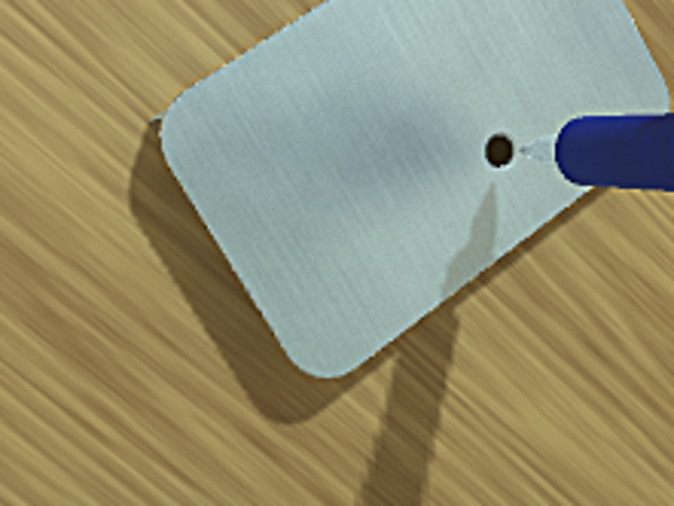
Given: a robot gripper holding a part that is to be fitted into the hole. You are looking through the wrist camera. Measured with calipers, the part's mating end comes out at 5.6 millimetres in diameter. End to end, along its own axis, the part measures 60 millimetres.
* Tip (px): [521, 150]
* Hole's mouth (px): [501, 151]
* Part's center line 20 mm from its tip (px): [586, 151]
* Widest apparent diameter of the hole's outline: 33 px
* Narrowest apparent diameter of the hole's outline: 28 px
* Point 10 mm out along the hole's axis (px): [530, 151]
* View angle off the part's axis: 33°
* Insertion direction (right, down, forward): [-0.30, 0.00, 0.96]
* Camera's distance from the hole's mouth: 21.0 cm
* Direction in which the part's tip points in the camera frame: [-0.31, 0.00, 0.95]
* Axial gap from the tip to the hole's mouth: 7.2 mm
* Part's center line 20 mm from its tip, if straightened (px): [585, 151]
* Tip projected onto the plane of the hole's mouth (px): [501, 149]
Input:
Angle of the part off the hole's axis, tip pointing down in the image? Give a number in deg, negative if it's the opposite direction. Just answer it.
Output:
0
